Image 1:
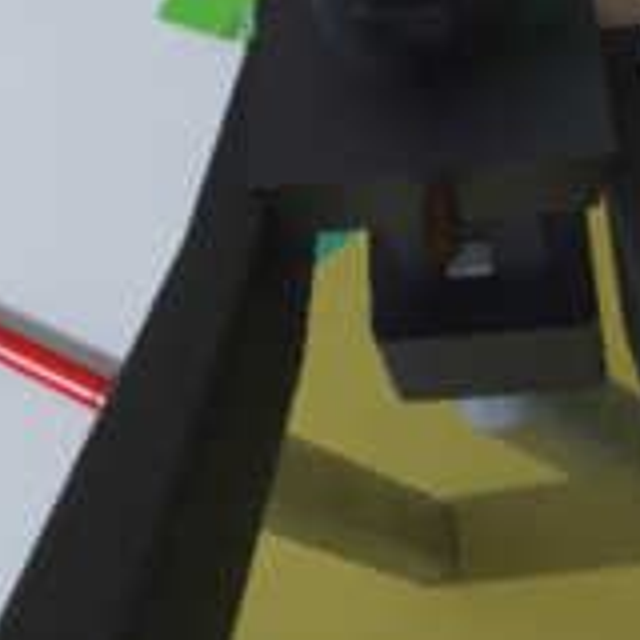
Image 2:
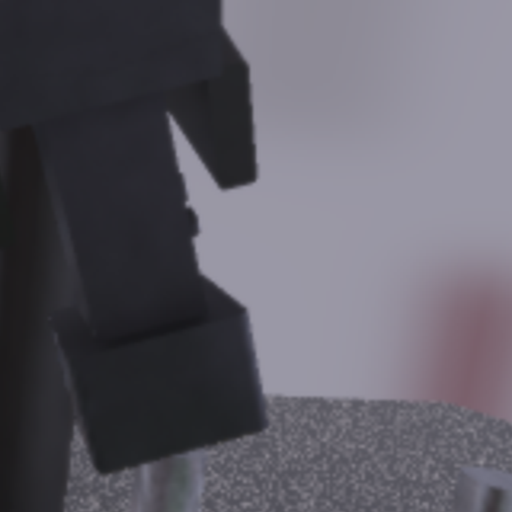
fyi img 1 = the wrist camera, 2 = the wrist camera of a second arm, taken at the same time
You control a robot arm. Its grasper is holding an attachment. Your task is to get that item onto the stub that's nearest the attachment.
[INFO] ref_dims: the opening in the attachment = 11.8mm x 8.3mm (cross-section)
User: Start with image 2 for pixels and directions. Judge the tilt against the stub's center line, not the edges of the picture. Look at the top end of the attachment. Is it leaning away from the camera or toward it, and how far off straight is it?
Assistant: Toward the camera, 10 degrees
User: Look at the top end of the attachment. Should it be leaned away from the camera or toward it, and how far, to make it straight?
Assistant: Away from the camera, 10 degrees
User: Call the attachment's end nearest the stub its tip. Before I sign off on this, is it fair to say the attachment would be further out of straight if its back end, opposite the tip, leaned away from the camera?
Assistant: No
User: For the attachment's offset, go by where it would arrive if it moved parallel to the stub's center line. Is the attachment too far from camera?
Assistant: No
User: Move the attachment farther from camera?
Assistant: Yes
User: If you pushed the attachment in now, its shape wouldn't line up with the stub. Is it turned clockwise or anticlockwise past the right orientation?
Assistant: It's turned anticlockwise past it.
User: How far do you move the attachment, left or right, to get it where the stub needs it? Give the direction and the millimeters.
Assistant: 1.4 mm right
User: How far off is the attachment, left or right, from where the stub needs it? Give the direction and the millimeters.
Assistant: 1.4 mm left
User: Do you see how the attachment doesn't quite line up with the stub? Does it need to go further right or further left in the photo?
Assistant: It needs to go further right.
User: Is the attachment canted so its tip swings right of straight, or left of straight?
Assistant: Right
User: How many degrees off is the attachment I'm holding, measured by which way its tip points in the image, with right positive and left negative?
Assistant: 19°
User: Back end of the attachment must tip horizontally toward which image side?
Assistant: Right
